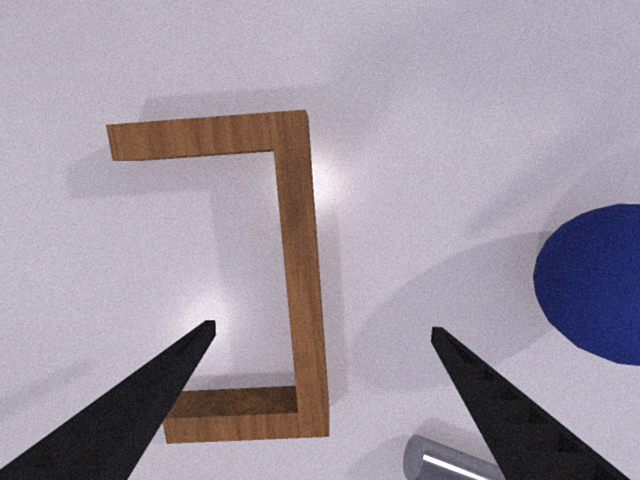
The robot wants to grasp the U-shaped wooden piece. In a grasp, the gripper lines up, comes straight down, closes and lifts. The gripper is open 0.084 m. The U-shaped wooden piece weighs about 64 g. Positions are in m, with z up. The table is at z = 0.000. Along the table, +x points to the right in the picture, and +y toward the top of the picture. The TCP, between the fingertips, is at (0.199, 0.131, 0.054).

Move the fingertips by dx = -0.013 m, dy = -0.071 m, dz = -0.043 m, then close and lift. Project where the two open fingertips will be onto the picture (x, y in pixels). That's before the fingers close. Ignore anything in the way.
(224, 409) and (375, 414)

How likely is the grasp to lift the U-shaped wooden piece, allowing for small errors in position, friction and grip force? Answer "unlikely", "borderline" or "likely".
unlikely

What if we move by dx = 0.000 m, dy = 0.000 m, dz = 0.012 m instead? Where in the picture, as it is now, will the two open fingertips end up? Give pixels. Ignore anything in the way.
(205, 343) and (441, 350)

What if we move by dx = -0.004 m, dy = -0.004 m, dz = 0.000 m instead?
(206, 337) and (420, 343)

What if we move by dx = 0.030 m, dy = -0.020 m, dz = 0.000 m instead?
(292, 375) and (502, 382)
